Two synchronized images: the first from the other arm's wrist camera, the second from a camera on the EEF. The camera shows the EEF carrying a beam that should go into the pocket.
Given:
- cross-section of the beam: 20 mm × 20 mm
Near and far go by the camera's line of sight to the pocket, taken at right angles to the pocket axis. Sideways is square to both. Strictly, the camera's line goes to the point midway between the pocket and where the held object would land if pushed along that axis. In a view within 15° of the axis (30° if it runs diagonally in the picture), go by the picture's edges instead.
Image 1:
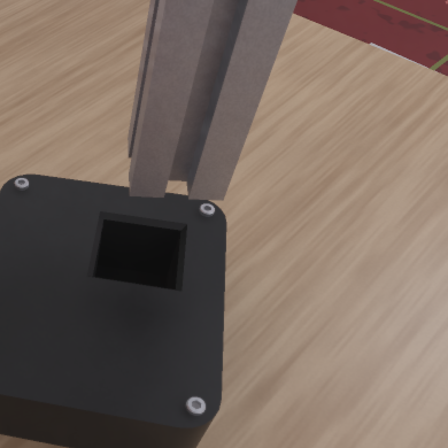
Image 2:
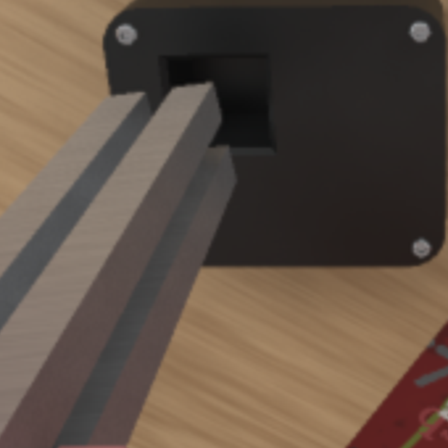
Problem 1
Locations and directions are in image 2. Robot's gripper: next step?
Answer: Turn the beam 8 degrees clockwise, as seen from its tail end. Move the beam 4.5 mm to the right and 1.4 mm further from the camera. Then push it straight in.
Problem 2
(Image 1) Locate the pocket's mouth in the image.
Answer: [138, 249]
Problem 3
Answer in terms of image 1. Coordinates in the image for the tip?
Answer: [173, 167]
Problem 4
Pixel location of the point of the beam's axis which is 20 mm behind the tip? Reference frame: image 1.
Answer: [194, 84]
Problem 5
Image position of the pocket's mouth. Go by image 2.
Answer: [218, 106]
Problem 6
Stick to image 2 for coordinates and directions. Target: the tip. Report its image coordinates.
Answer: [172, 139]
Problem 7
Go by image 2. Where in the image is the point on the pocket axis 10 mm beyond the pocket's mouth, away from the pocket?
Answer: [207, 125]
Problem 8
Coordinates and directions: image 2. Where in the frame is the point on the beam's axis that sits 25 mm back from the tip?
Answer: [130, 206]
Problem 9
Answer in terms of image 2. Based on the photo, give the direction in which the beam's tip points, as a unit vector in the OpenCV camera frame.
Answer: [0.02, -0.37, 0.93]
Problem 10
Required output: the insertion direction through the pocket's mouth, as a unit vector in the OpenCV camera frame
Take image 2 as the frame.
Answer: [0.02, -0.37, 0.93]
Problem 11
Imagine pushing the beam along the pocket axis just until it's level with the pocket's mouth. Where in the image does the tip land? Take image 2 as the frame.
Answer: [202, 90]
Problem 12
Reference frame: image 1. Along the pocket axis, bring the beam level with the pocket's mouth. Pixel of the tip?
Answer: [153, 242]
